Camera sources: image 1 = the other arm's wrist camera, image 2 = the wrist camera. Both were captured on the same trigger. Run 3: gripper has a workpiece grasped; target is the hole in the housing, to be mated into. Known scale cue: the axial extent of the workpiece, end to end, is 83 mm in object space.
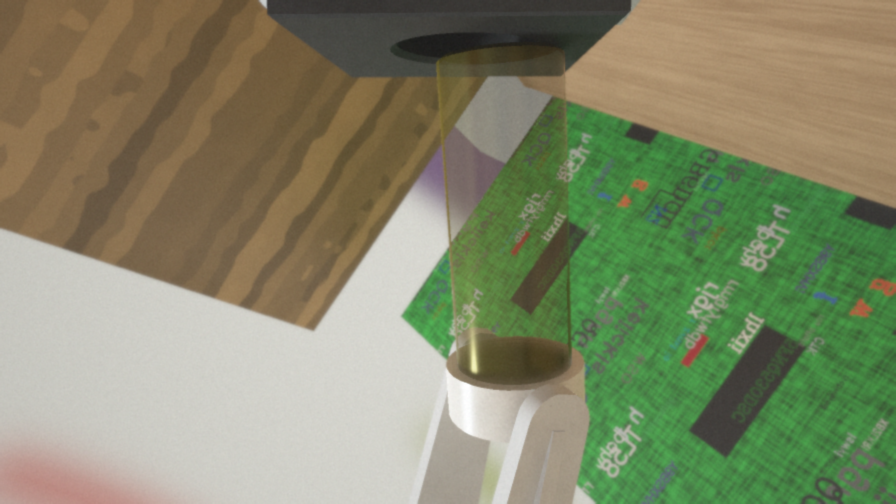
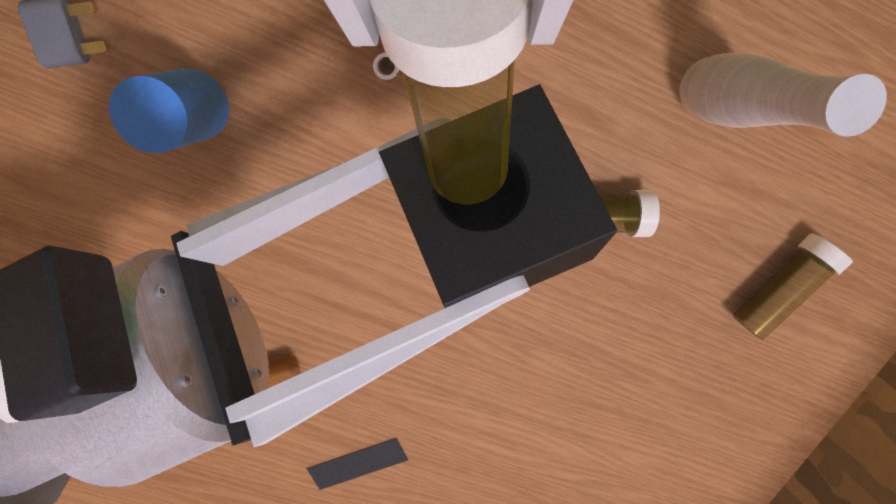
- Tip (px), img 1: x=499, y=54
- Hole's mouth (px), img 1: x=467, y=51
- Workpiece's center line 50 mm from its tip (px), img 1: x=509, y=277
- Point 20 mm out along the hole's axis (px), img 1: x=467, y=143
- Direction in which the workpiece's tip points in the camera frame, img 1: [-0.07, -0.98, -0.19]
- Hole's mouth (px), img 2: x=480, y=184
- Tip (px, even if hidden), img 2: x=467, y=168
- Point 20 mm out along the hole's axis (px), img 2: x=480, y=161
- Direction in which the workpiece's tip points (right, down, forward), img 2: [0.08, 0.30, 0.95]
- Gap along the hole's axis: 1.0 mm
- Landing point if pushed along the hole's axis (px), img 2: x=468, y=170
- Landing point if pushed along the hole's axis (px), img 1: x=499, y=49

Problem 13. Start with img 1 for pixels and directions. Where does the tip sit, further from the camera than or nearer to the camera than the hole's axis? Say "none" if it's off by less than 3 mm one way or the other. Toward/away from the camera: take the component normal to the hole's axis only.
none

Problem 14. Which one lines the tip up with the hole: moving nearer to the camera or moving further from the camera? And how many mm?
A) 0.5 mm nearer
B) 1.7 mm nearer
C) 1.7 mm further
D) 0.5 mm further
C

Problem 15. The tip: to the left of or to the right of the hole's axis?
Right

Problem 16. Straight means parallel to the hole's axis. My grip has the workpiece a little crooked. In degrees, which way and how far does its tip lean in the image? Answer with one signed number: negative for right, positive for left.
4°

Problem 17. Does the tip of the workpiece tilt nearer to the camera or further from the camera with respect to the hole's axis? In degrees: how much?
Nearer, 1 degree

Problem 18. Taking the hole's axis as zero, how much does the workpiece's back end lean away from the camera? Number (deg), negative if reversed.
1

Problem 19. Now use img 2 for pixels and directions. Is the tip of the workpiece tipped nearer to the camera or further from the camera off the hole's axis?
Nearer

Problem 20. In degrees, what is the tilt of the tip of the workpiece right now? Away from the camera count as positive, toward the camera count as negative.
-4°
